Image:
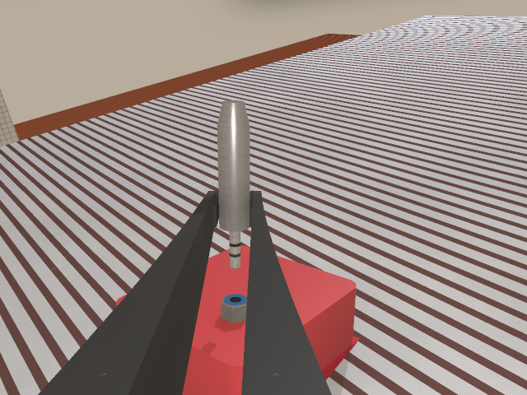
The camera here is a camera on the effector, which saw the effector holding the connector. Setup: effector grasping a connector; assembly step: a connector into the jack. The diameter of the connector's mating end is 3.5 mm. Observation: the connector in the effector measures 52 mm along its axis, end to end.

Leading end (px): (235, 267)
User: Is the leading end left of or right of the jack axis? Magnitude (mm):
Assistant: 0.1 mm right
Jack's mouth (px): (235, 299)
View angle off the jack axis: 61°
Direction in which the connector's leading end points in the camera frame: [0.00, 0.95, 0.30]
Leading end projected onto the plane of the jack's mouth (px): (235, 299)
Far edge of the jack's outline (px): (235, 296)
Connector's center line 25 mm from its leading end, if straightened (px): (234, 192)
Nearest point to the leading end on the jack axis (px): (235, 267)
